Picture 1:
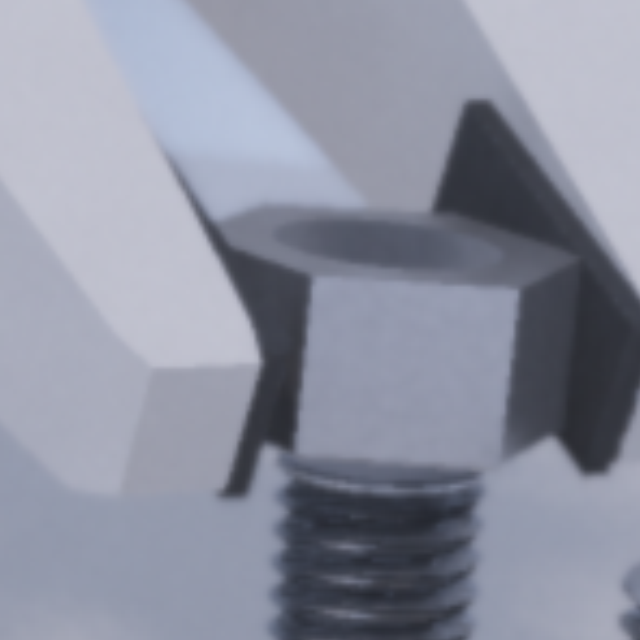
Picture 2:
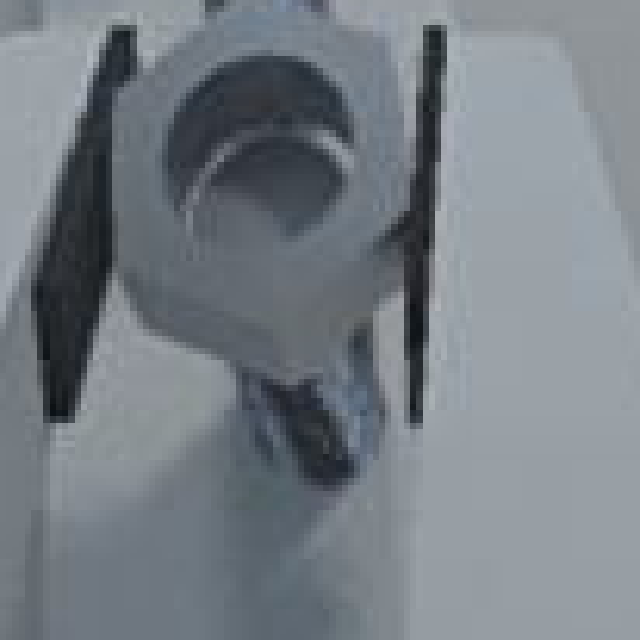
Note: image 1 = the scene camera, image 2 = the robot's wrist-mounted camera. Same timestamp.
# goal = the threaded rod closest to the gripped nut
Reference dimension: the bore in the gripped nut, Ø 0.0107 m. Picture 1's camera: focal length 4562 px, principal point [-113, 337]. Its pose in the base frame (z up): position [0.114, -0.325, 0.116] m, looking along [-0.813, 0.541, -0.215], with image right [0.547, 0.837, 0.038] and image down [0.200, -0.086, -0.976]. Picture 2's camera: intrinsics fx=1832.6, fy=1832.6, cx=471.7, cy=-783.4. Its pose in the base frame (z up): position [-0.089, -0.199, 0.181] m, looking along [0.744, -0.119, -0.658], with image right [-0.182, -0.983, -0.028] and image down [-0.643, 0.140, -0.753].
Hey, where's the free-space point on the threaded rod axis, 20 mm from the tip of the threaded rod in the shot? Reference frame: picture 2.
[234, 60]

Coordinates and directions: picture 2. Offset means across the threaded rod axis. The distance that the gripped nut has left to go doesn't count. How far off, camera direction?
0.8 mm too close to the camera.

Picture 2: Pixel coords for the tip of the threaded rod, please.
[273, 213]

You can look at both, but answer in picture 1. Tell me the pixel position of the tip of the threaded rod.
[381, 456]

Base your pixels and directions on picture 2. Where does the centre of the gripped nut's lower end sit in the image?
[277, 214]

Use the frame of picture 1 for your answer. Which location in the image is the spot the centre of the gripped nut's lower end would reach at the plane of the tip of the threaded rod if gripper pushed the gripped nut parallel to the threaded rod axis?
[366, 453]

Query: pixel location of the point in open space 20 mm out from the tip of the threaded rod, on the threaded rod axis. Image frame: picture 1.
[409, 30]

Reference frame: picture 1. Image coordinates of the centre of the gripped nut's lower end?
[368, 422]

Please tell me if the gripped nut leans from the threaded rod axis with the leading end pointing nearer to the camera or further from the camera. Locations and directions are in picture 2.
Nearer

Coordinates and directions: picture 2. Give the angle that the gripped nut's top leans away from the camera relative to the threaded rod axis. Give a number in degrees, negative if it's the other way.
2.2

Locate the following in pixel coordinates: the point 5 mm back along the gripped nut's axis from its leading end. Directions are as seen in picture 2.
[266, 176]

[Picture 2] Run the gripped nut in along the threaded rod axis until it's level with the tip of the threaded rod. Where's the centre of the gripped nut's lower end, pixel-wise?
[280, 224]
